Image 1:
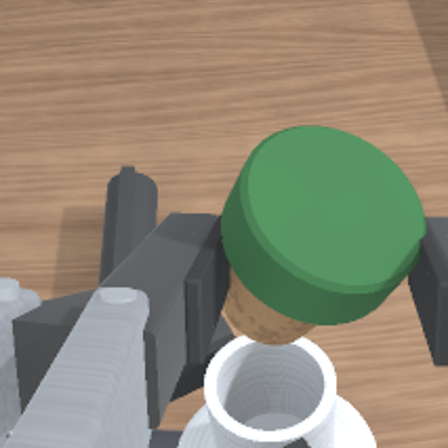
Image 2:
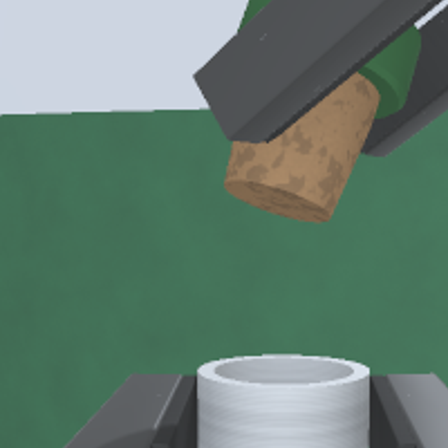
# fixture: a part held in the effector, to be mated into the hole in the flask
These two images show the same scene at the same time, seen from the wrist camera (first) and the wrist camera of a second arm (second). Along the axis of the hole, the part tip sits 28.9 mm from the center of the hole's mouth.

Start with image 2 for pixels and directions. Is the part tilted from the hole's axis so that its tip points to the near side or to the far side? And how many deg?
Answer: 14° to the near side

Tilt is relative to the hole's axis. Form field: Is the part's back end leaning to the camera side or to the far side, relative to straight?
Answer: The back end leans 14° to the far side.

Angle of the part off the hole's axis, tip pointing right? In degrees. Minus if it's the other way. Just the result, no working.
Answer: -17

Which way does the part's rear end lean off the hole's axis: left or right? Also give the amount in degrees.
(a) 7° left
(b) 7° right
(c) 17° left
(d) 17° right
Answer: d
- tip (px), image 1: (268, 301)
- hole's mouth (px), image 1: (270, 383)
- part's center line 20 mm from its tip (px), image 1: (303, 252)
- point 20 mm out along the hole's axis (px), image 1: (266, 334)
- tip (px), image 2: (277, 202)
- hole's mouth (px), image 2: (283, 370)
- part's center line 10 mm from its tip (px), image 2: (294, 149)
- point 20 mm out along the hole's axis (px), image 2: (284, 254)
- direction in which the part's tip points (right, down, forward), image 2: [-0.30, 0.92, -0.27]
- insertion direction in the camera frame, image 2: [0.00, 1.00, -0.04]
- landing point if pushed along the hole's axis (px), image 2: (276, 368)
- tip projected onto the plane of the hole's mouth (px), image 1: (274, 376)
